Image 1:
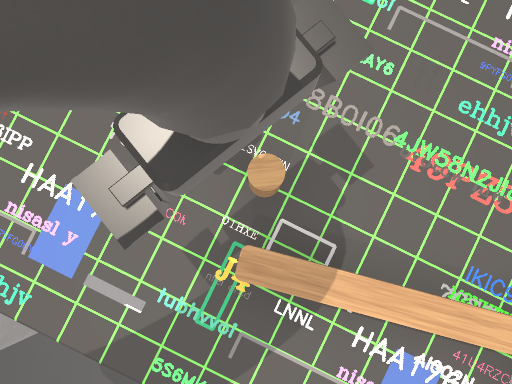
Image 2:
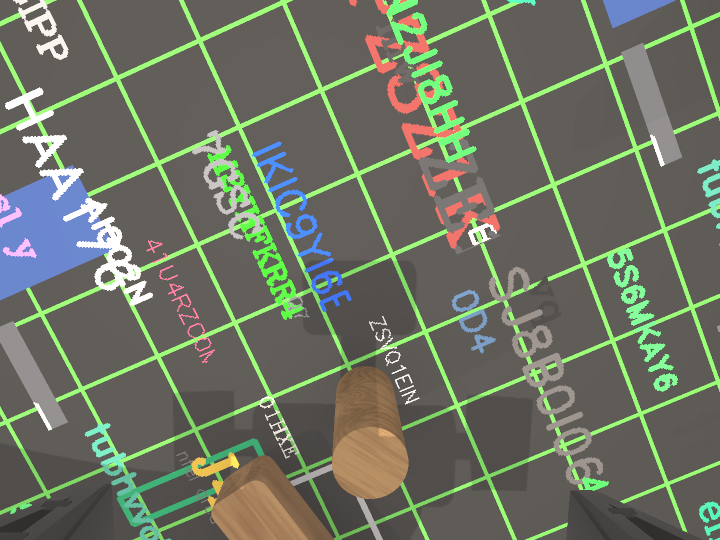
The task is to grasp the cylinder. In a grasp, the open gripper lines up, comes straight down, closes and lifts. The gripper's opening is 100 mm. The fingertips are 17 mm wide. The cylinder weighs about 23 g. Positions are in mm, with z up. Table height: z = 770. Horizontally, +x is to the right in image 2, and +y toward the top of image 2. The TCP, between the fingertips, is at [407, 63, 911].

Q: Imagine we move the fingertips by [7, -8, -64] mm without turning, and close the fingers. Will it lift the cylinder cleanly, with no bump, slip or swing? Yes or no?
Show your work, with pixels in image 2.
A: Open fingertips: [215, 429] and [517, 434]
Their height above the table: 77 mm
Way in: clear.
Between the pads: nothing. They close 9 mm short of it.
Answer: No

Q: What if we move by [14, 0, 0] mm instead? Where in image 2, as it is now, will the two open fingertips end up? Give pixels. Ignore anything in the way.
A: [176, 517] and [628, 523]
